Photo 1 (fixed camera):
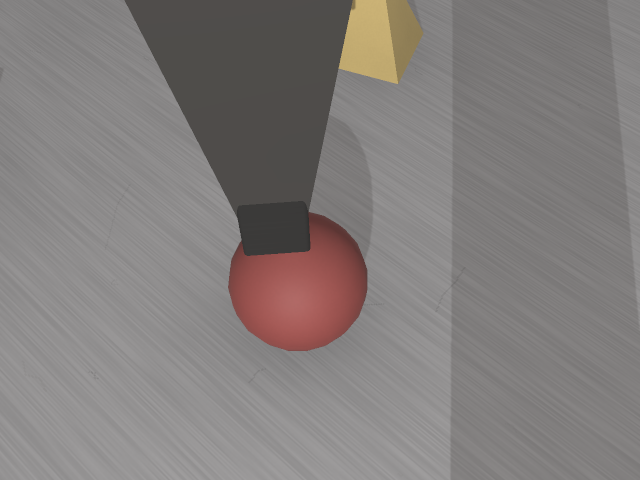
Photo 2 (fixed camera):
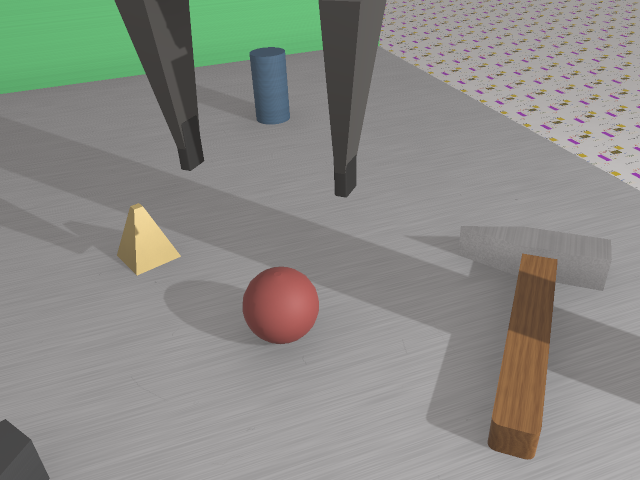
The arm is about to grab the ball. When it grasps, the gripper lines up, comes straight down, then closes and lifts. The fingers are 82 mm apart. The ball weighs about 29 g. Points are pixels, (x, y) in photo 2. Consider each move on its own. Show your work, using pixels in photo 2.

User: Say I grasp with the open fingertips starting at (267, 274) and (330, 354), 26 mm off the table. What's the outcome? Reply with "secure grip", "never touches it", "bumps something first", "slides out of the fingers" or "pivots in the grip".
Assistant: Way in: clear.
The fingers overlap it by 19 mm from their tips.
Width at the pads: 43 mm
Once gripped, the pads press on it about 10° from head-on.
Weight: about 29 g
Center of mass: (280, 305), 4 mm horizontally from the middle of where it's gripped
The pads can hold that.
Answer: secure grip

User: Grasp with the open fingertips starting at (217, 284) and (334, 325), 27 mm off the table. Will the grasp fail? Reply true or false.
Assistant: Way in: clear.
The fingers overlap it by 18 mm from their tips.
Width at the pads: 42 mm
Once gripped, the pads press on it about 10° from head-on.
Weight: about 29 g
Center of mass: (280, 305), 6 mm horizontally from the middle of where it's gripped
The pads can hold that.
Answer: false
